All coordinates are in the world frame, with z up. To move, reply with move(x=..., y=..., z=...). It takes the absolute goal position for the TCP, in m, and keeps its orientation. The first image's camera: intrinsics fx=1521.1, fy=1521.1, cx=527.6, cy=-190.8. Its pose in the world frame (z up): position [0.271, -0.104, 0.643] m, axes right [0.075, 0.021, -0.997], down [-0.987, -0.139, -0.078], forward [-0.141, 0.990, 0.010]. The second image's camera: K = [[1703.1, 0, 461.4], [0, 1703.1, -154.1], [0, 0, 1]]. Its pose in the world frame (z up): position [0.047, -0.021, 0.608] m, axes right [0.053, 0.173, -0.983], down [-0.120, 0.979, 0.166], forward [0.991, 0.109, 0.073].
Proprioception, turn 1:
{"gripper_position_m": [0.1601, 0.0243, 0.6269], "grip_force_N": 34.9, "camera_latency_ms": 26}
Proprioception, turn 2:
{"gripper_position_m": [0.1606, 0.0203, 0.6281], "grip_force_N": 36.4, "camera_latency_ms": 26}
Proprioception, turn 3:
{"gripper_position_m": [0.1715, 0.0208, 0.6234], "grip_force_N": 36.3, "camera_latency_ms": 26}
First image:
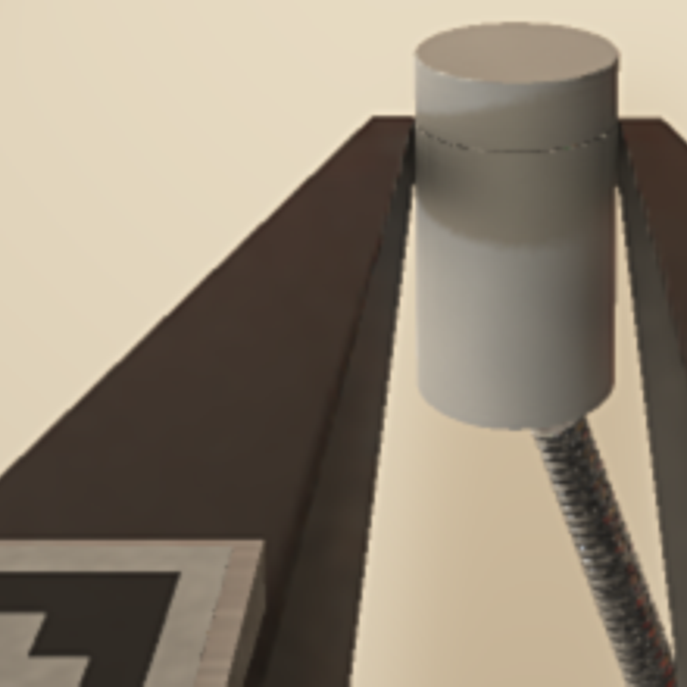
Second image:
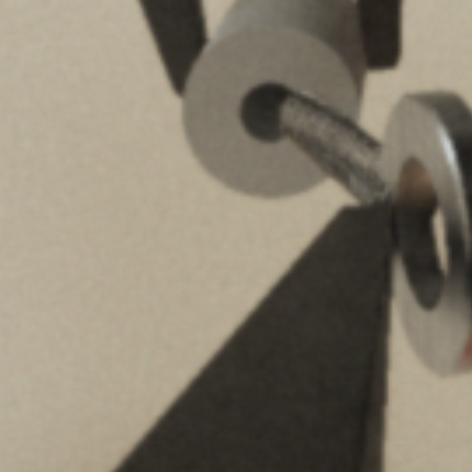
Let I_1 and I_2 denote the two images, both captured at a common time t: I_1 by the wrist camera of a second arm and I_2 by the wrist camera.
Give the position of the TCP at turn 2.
[0.1606, 0.0203, 0.6281]
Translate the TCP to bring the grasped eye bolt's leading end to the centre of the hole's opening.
move(x=0.1747, y=0.0209, z=0.6271)
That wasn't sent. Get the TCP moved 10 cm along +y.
move(x=0.1715, y=0.1208, z=0.6234)
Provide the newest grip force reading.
36.3 N
